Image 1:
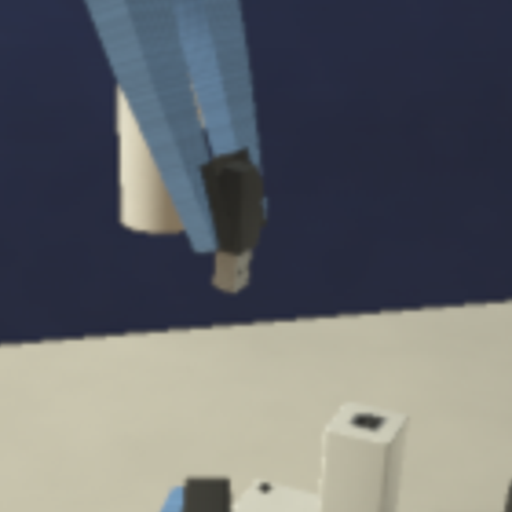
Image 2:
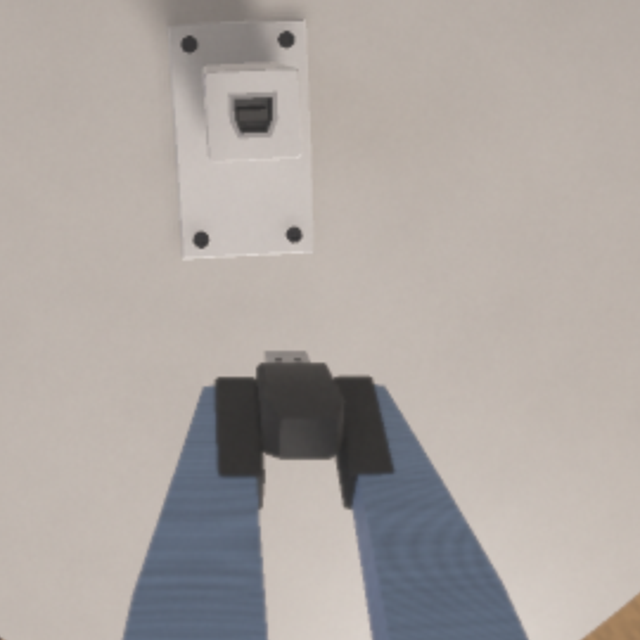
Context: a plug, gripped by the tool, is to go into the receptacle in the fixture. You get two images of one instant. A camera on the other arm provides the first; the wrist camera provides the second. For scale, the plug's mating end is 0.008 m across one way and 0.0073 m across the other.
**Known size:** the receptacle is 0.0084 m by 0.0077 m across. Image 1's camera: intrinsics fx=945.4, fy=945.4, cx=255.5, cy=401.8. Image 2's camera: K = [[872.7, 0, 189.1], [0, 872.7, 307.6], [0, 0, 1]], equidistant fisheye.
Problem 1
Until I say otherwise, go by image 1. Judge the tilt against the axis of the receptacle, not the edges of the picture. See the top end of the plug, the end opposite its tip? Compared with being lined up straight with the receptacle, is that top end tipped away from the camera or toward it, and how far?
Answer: Toward the camera, 2.0 degrees.
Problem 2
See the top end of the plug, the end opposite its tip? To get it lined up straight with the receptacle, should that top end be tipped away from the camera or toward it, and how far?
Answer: Away from the camera, 2.0 degrees.
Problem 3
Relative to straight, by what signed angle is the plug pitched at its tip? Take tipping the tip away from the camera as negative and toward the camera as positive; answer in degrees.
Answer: -2.0°
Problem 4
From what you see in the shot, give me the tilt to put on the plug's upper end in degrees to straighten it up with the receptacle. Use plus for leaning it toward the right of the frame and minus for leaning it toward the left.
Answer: -3.7°
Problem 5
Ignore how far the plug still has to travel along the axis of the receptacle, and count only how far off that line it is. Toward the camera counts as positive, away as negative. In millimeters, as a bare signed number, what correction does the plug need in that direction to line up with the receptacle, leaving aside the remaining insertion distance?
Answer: 13.6
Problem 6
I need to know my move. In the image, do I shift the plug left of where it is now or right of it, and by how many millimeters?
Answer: Right of it, 42.9 mm
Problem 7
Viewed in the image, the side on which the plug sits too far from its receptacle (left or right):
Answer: Left
